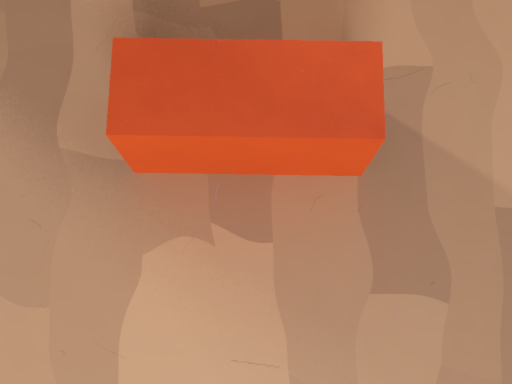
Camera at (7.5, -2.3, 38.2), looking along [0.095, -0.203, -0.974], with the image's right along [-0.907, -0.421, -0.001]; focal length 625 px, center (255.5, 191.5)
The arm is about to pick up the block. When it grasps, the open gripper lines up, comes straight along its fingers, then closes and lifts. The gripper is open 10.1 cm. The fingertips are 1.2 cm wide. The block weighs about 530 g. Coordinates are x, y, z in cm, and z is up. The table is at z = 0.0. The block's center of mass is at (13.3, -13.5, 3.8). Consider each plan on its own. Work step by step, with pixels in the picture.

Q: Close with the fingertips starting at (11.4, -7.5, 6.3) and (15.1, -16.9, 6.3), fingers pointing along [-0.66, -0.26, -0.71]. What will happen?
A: Open fingertips: (231, 209) and (244, 31)
Their height above the table: 6.3 cm
Way in: clear.
The fingers overlap it by 2.5 cm from their tips.
Width at the pads: 5.5 cm
Once gripped, the pads press on it head-on.
Weight: about 530 g
Center of mass: (247, 112)
The pads can hold that.
Answer: It's held firmly, and lifts cleanly.

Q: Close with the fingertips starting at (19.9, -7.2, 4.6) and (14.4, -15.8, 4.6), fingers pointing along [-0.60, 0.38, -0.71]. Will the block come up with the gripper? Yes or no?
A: Open fingertips: (93, 157) and (246, 67)
Their height above the table: 4.6 cm
Way in: a finger hits the block at (243, 55).
Answer: No

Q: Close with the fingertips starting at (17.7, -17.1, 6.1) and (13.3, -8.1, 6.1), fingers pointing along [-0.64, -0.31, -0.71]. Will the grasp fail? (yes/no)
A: Open fingertips: (203, 12) and (203, 186)
Their height above the table: 6.1 cm
Way in: clear.
The fingers overlap it by 2.8 cm from their tips.
Width at the pads: 5.5 cm
Once gripped, the pads press on it head-on.
Weight: about 530 g
Center of mass: (247, 112)
The pads can hold that.
Answer: no

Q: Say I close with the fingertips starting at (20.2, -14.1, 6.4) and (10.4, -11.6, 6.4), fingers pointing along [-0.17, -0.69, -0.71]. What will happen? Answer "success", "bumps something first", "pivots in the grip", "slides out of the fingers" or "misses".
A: Open fingertips: (138, 37) and (280, 148)
Their height above the table: 6.4 cm
Way in: a finger hits the block at (112, 49).
Answer: bumps something first

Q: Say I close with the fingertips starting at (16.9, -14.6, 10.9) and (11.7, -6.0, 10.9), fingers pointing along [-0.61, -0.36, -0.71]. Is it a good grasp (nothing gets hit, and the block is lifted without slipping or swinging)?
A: Open fingertips: (188, 11) and (206, 217)
Their height above the table: 10.9 cm
Way in: clear.
Between the pads: nothing. They close 4.0 cm to the side of it.
Answer: No
